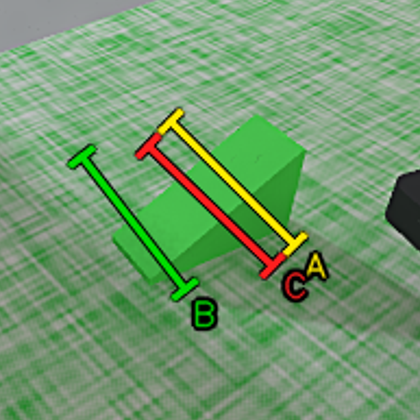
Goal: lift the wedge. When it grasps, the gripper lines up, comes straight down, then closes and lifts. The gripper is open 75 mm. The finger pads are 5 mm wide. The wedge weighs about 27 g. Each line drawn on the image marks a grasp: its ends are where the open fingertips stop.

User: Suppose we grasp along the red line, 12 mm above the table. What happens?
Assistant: It's held firmly, and lifts cleanly.
